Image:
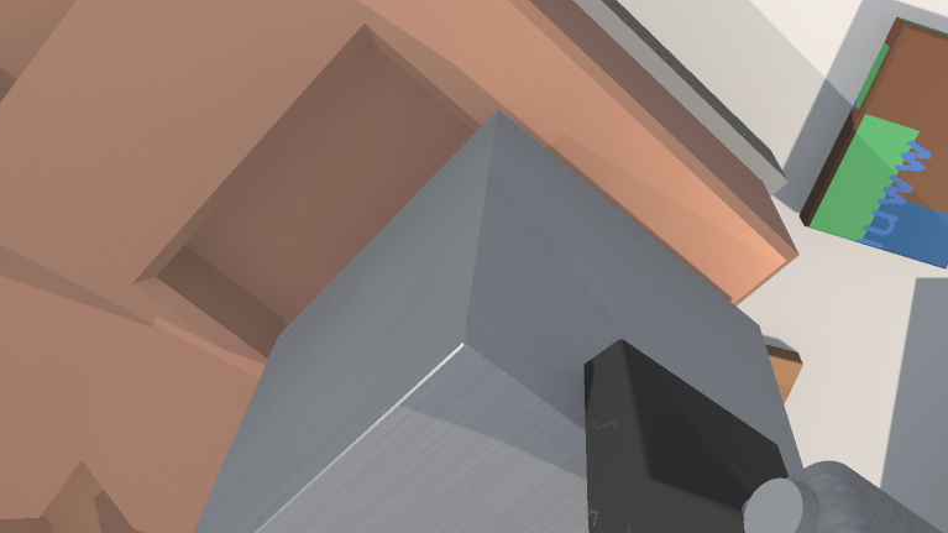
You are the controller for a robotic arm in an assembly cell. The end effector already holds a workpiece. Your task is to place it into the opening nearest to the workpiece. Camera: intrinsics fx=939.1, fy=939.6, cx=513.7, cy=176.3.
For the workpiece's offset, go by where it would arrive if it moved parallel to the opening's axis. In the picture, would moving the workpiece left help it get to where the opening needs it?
Yes
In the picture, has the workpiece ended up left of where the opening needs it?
No
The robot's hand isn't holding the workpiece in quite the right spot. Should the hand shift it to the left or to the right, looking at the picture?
It should shift it to the left.
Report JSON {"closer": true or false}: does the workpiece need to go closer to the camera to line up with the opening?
{"closer": true}
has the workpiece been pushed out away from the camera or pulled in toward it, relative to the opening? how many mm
pushed out away from the camera, 3 mm
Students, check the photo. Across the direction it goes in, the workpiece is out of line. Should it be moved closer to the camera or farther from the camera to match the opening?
Closer
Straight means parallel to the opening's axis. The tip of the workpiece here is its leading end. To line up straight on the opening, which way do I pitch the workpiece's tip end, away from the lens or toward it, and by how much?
Away from the lens, 4°
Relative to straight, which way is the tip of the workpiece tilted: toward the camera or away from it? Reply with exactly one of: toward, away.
toward
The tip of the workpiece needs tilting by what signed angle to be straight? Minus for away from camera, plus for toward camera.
-4°
